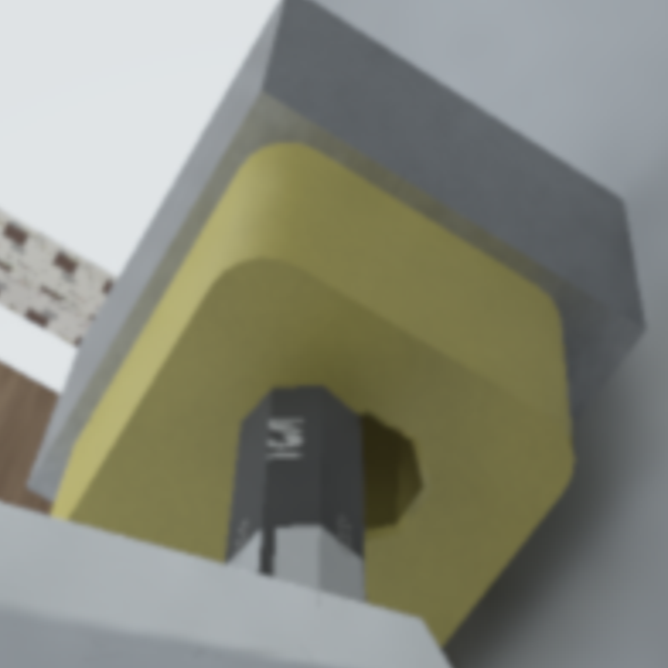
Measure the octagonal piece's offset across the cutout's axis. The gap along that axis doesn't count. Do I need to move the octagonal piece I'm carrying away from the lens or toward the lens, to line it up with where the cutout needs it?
I need to move it away from the lens.
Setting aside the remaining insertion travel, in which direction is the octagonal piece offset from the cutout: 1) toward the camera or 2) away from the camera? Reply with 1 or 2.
1
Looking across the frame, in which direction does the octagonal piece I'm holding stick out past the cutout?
To the left.
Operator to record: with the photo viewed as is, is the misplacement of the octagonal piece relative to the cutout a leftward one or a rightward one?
Leftward
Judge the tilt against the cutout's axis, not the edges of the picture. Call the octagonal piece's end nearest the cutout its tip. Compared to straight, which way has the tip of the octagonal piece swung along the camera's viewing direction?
Away from the camera
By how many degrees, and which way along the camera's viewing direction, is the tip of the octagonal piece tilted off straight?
5.6° away from the camera
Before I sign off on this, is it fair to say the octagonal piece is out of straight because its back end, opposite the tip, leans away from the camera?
No
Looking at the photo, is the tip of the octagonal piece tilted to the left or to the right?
To the left.
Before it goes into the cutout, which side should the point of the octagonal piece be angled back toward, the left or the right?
It should be angled back toward the right.
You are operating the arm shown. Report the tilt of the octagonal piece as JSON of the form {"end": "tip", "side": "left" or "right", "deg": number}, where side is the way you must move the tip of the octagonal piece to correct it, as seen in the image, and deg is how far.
{"end": "tip", "side": "right", "deg": 2.3}
